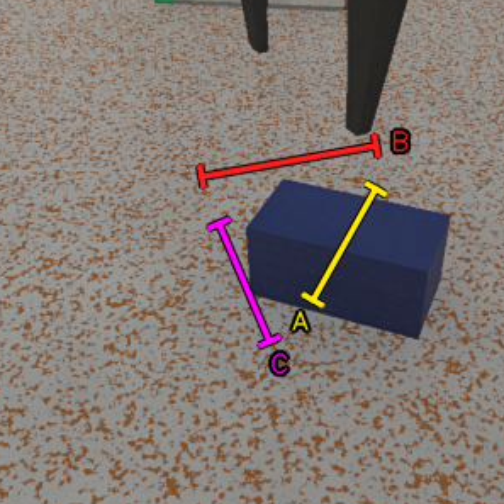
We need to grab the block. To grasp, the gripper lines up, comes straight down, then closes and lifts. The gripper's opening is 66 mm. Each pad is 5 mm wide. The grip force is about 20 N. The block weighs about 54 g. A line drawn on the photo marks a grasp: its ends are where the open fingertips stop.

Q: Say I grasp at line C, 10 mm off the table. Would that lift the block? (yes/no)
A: no
